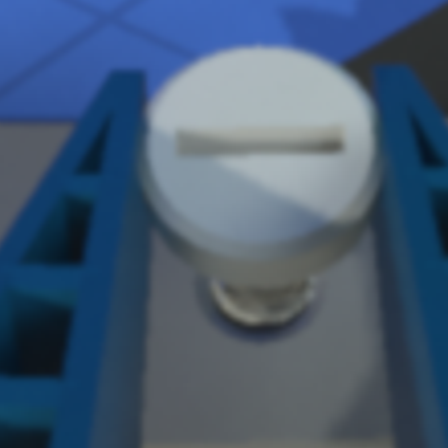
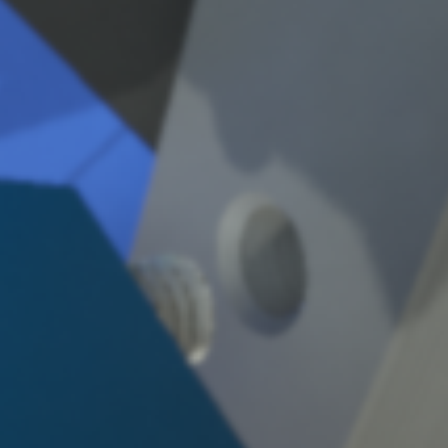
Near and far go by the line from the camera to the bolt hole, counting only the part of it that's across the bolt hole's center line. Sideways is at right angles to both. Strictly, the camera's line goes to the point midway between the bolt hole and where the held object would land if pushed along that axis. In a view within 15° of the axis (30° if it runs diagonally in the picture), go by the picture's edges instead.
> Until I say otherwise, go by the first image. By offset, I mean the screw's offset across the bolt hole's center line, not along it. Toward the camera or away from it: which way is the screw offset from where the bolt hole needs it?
Toward

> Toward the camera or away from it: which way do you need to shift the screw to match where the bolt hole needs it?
Away

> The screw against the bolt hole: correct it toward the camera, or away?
away
